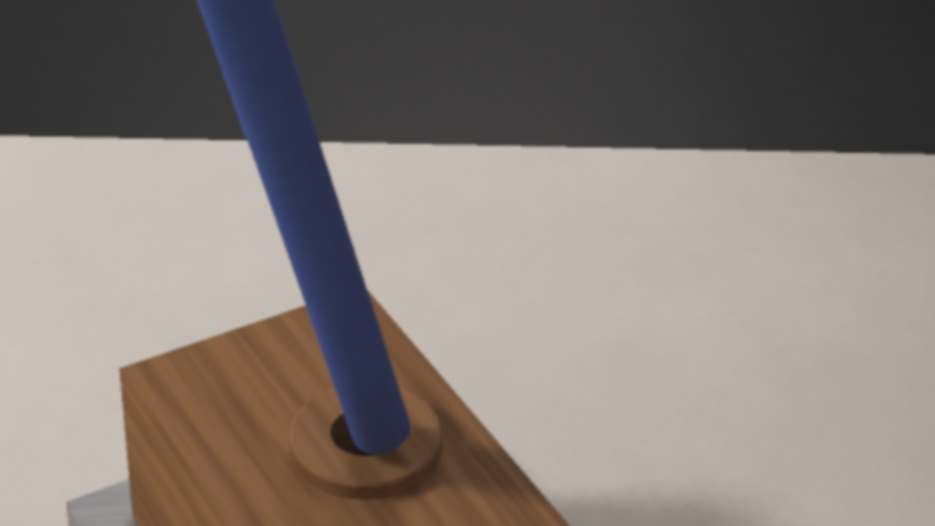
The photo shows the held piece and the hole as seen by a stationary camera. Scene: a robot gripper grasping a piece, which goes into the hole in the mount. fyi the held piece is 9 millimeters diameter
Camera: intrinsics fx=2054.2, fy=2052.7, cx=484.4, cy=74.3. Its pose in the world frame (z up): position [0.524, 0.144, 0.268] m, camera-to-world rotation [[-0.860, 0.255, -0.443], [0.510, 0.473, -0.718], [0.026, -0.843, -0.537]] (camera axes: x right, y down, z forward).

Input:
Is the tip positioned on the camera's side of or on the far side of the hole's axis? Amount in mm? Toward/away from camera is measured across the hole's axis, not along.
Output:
camera's side, 3.2 mm
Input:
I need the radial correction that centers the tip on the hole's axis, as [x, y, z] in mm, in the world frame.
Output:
[0.5, -3.9, 0.0]
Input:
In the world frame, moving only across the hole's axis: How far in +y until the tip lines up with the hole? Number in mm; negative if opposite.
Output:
-3.9
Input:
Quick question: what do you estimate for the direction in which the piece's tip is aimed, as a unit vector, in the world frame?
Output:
[-0.26, -0.04, -0.97]
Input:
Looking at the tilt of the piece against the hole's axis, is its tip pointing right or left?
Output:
right
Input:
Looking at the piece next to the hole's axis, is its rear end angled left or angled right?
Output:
left
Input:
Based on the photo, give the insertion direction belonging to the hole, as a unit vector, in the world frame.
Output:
[0.00, 0.00, -1.00]
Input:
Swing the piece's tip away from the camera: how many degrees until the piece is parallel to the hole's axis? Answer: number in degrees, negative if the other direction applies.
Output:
-9
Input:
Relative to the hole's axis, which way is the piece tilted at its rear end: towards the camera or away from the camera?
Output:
towards
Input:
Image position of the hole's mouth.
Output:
[366, 431]
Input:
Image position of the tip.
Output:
[381, 429]
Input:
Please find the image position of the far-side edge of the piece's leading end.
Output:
[380, 406]
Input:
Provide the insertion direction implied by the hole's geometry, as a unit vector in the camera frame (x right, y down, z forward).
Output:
[-0.03, 0.84, 0.54]
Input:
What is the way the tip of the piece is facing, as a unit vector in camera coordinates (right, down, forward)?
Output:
[0.17, 0.73, 0.66]
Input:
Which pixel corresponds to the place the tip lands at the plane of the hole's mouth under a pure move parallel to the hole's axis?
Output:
[381, 445]
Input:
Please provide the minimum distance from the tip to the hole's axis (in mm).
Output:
4.0 mm
